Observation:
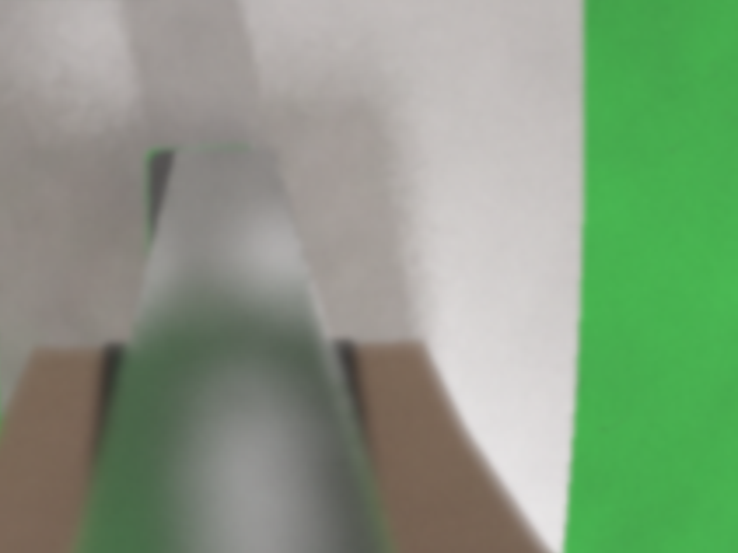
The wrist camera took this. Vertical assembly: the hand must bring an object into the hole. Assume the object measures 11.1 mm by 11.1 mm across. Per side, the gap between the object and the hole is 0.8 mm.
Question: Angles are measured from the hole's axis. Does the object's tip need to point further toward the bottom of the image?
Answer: Yes
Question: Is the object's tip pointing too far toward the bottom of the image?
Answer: No
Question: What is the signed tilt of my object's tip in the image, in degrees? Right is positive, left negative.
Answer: 5.5°
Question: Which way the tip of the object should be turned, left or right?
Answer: It should be turned to the left.
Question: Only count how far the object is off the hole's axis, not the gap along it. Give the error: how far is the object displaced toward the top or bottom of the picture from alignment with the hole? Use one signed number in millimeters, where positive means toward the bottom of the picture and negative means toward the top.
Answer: -1 mm
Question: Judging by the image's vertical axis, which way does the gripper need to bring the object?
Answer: Down
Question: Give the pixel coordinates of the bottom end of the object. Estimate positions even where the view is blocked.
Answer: (226, 198)
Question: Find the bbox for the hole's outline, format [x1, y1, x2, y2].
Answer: [148, 149, 262, 262]
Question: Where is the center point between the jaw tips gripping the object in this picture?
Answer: (229, 382)
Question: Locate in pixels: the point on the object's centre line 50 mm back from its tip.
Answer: (229, 366)
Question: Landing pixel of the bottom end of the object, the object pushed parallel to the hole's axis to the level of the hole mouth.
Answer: (225, 196)
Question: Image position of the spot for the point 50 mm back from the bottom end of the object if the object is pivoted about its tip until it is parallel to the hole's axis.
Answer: (304, 328)
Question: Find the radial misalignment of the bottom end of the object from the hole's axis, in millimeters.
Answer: 2 mm
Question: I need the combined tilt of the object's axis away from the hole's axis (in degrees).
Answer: 6.2 deg
